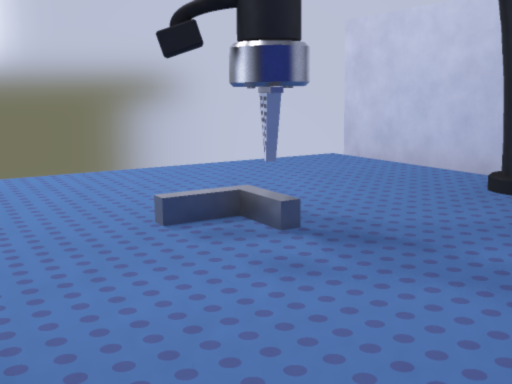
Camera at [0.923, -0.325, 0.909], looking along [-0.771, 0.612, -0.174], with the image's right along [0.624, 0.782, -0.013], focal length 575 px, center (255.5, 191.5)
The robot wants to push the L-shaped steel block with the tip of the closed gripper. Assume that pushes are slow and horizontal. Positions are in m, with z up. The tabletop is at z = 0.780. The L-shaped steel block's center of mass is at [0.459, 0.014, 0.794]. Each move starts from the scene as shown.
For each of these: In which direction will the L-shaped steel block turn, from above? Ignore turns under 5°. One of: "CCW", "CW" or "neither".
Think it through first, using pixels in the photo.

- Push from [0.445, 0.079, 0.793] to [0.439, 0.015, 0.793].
Center of mass: [232, 205]
Path: [272, 196] to [222, 203]
Looking along the push, its line passes 0.020 m right of the center of mass.
Pushing on the right turns it counterclockwise.
Answer: CCW

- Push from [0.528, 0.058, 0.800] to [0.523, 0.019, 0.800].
Center of mass: [232, 205]
Path: [311, 204] to [277, 209]
Looking along the push, its line passes 0.062 m left of the center of mass.
Pushing on the left turns it clockwise.
Answer: CW

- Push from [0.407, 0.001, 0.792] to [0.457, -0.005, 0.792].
Center of mass: [232, 205]
Path: [194, 202] to [217, 209]
Looking along the push, its line passes 0.018 m right of the center of mass.
Pushing on the right turns it counterclockwise.
Answer: CCW

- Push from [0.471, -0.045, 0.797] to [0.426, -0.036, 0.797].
Center of mass: [232, 205]
Path: [189, 212] to [174, 204]
Looking along the push, its line passes 0.055 m left of the center of mass.
Pushing on the left turns it clockwise.
Answer: CW

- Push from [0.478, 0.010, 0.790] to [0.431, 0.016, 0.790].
Center of mass: [232, 205]
Path: [241, 213] to [219, 205]
Looking along the push, its line passes 0.001 m left of the center of mass.
That leaves almost no lever to turn it.
Answer: neither

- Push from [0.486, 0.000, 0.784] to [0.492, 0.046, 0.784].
Center of mass: [232, 205]
Path: [238, 221] to [277, 215]
Looking along the push, its line passes 0.028 m right of the center of mass.
Pushing on the right turns it counterclockwise.
Answer: CCW

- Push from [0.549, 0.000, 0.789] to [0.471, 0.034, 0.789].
Center of mass: [232, 205]
Path: [280, 228] to [255, 209]
Looking along the push, its line passes 0.023 m right of the center of mass.
Pushing on the right turns it counterclockwise.
Answer: CCW

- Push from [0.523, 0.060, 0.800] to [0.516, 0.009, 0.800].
Center of mass: [232, 205]
Path: [309, 203] to [265, 209]
Looking along the push, its line passes 0.057 m left of the center of mass.
Pushing on the left turns it clockwise.
Answer: CW
